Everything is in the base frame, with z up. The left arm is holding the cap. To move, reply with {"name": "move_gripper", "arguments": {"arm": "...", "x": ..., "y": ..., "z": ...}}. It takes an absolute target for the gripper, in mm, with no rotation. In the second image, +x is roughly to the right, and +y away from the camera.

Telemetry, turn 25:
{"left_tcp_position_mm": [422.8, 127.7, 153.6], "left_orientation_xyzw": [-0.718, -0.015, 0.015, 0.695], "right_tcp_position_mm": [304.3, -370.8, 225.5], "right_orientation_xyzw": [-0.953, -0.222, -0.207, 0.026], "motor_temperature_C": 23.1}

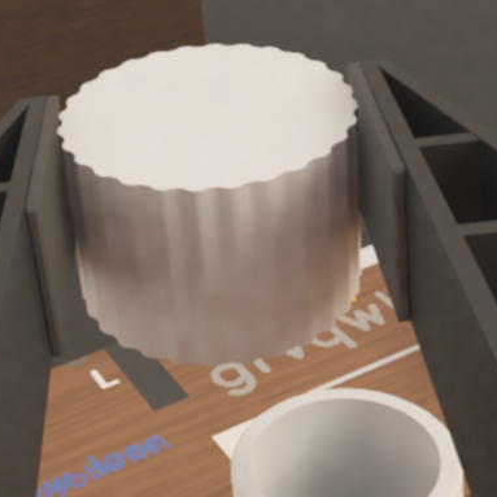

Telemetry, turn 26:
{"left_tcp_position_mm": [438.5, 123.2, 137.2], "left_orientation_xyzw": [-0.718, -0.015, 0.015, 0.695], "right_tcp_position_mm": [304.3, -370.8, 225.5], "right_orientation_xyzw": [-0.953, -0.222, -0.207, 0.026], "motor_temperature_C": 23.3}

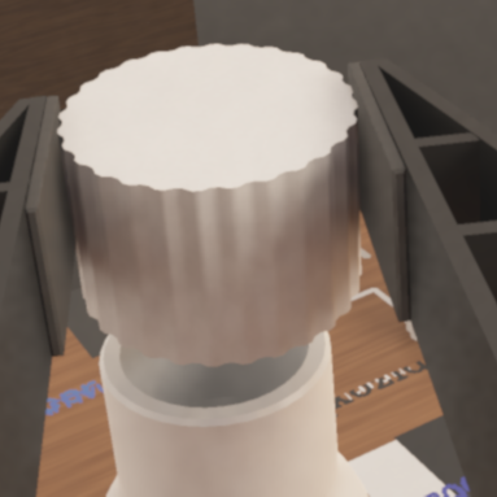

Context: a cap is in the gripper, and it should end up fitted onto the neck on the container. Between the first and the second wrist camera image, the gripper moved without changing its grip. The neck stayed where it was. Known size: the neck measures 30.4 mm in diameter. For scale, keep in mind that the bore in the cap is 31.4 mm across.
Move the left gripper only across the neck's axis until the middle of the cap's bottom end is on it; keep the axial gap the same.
{"name": "move_gripper", "arguments": {"arm": "left", "x": 436.6, "y": 123.4, "z": 137.2}}

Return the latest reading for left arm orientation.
[-0.718, -0.015, 0.015, 0.695]
